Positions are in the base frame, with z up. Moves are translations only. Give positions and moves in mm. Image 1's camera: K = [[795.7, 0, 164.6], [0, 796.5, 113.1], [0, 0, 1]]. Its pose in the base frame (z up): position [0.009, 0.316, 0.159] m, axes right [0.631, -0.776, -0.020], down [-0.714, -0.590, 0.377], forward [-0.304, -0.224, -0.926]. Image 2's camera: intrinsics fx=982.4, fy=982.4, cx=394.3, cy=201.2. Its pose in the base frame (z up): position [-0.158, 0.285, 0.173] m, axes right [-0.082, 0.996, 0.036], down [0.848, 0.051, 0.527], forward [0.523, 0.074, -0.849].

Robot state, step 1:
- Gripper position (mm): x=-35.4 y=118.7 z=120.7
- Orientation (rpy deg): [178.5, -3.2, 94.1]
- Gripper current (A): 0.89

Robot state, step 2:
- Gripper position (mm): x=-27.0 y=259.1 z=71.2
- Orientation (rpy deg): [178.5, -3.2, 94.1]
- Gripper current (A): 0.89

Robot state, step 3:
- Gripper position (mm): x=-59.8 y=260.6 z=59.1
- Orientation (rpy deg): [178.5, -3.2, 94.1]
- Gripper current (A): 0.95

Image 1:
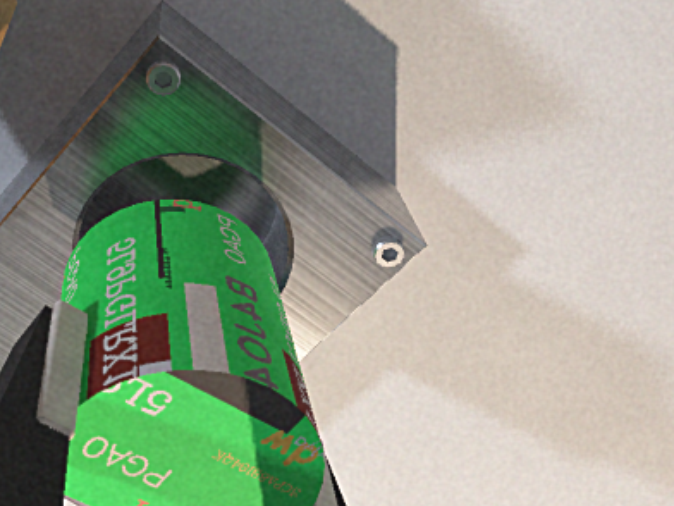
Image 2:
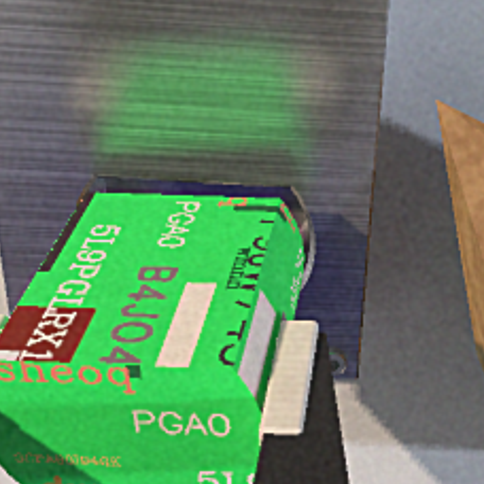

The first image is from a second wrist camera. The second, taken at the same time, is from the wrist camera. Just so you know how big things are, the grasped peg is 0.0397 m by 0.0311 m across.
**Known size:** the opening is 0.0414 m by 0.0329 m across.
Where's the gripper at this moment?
x=-59.8 y=260.6 z=59.1
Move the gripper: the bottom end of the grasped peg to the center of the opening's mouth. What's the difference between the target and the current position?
x=3.9 y=-0.2 z=-8.3
